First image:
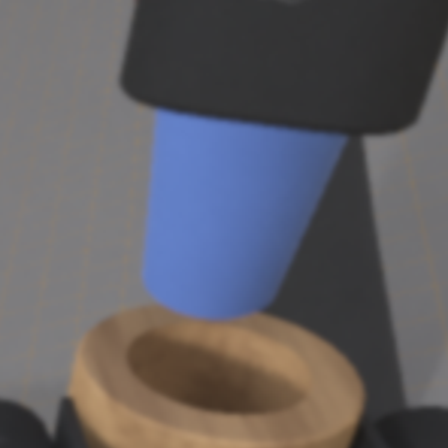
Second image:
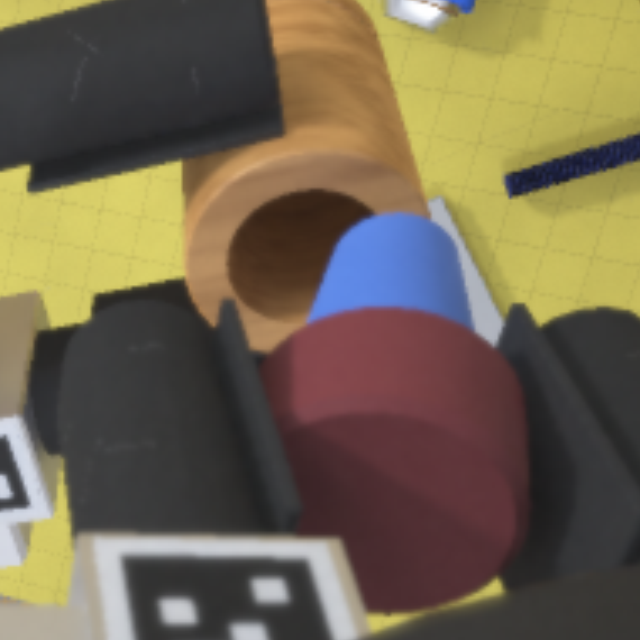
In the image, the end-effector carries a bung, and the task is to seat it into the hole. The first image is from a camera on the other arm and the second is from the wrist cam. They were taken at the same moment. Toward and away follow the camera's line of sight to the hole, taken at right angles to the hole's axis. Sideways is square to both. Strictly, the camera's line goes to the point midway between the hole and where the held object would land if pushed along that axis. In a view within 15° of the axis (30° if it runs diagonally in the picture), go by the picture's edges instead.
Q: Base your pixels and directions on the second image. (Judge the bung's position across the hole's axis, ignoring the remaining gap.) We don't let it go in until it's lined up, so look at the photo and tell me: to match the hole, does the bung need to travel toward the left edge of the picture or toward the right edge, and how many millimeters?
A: Toward the left edge, 8.4 mm
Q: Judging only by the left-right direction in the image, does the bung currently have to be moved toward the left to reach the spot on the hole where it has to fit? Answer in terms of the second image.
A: Yes
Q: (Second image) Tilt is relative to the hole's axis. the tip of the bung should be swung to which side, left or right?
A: left
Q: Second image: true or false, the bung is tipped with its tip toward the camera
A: false
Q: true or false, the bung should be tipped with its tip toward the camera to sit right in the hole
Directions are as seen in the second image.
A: true
